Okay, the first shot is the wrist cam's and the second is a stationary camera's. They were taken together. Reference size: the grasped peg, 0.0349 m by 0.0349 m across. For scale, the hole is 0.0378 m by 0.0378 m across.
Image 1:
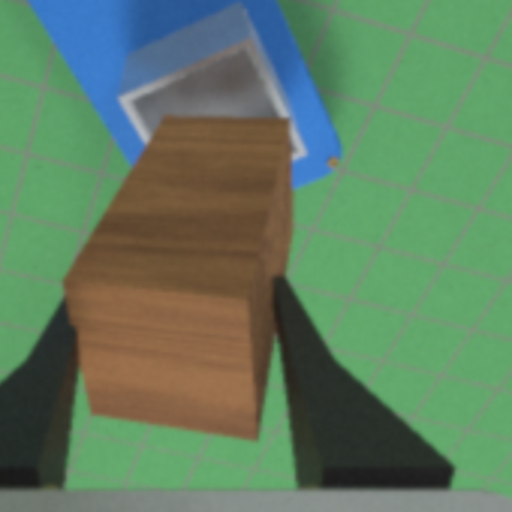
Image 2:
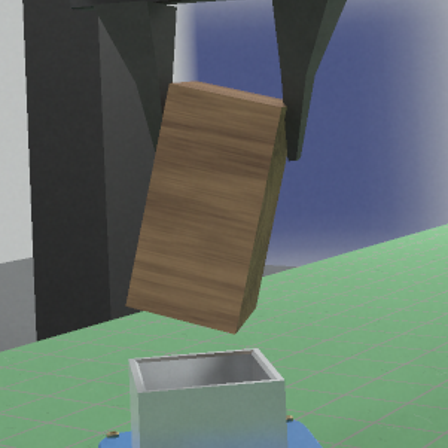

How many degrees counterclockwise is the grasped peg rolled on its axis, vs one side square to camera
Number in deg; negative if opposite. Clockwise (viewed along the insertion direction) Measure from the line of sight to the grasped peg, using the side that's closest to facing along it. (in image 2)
-11

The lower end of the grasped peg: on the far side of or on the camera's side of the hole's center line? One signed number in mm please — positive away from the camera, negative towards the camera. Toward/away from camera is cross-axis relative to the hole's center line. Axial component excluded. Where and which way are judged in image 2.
5

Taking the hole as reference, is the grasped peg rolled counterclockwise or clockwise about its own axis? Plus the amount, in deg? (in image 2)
clockwise, 21 deg

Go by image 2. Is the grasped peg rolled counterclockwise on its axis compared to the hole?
no

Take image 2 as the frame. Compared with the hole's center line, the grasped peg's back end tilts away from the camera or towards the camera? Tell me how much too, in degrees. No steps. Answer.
towards, 5 deg

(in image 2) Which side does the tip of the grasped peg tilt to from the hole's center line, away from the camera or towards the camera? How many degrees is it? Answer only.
away, 5 deg

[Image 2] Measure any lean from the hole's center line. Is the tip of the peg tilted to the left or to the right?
The tip is tilted to the left.

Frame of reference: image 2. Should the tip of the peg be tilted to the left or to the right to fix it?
The tip should be tilted to the right.

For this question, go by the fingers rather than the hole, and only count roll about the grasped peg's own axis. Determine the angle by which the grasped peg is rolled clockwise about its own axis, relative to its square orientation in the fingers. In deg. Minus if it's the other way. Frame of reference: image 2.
-6
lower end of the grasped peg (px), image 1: (230, 171)
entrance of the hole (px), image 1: (214, 126)
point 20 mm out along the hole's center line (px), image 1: (218, 161)
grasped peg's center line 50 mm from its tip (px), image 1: (187, 292)
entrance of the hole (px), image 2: (202, 368)
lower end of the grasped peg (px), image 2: (193, 307)
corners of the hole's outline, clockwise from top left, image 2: (137, 360), (251, 350), (273, 378), (146, 389)
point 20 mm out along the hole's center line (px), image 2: (199, 304)
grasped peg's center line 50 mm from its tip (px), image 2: (224, 153)
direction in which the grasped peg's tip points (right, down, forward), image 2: [-0.20, 0.98, 0.06]
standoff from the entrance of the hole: 18 mm
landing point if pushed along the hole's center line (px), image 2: (195, 365)
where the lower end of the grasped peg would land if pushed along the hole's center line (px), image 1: (226, 139)
